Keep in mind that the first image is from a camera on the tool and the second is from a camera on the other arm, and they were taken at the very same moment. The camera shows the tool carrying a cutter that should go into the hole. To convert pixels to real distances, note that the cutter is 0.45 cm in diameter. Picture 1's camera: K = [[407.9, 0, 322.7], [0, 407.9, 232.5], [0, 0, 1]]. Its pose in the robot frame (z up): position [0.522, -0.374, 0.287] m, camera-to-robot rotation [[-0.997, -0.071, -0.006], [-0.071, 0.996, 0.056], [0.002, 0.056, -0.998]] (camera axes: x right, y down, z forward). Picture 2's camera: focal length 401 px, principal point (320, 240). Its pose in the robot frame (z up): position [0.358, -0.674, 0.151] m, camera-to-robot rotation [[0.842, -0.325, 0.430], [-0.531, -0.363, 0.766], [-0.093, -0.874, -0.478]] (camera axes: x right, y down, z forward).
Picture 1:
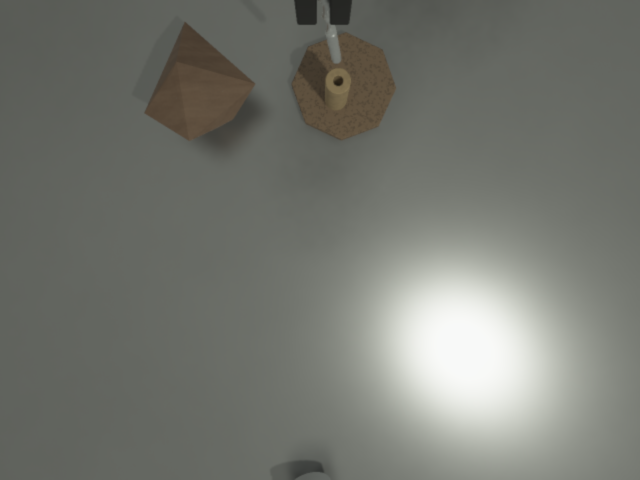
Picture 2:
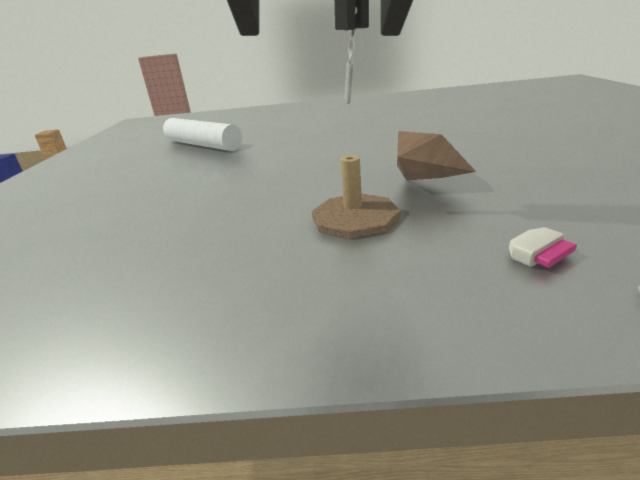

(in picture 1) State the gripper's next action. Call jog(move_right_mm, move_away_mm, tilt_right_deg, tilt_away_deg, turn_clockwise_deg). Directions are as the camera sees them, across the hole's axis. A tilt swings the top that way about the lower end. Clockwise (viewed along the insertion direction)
jog(1.9, 2.3, 7, -2, 0)
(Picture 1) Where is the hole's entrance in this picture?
(338, 80)
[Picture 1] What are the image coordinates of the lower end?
(336, 59)
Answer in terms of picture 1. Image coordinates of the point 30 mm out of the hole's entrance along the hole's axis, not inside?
(340, 60)
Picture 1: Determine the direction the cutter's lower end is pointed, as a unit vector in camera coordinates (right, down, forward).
[0.12, 0.00, 0.99]
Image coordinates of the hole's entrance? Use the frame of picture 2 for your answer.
(350, 158)
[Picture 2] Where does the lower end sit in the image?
(347, 103)
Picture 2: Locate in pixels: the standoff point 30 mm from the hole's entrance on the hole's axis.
(347, 115)
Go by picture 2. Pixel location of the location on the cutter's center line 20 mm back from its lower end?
(349, 71)
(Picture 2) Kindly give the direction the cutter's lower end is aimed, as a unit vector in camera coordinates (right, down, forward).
[-0.04, 0.89, 0.45]
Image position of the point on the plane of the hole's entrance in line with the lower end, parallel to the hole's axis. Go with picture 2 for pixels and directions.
(350, 156)
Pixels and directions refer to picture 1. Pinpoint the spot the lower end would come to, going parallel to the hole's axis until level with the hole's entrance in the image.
(334, 84)
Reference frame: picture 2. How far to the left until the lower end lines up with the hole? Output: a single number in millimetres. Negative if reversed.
0.3
